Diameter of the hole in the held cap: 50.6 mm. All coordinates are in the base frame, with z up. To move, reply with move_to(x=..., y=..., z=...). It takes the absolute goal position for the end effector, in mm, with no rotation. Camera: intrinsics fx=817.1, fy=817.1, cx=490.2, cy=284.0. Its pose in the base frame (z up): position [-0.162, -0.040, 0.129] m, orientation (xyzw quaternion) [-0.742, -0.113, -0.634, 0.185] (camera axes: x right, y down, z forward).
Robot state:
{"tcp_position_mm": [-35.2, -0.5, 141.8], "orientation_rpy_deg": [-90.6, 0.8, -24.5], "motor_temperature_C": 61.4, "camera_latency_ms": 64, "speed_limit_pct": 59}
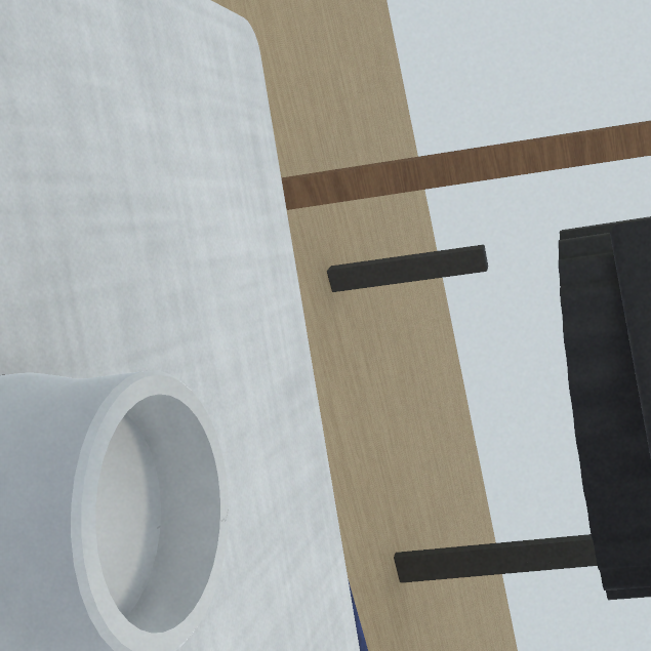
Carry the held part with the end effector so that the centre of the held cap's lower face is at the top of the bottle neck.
move_to(x=-24.0, y=-7.0, z=65.8)
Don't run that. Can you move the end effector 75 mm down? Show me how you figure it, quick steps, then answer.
Now at [-35.2, -0.5, 141.8]
Move by [0.0, 0.0, -75.0]
x: -35.2 + 0.0 = -35.2
y: -0.5 + 0.0 = -0.5
z: 141.8 - 75.0 = 66.8
=> move_to(x=-35.2, y=-0.5, z=66.8)
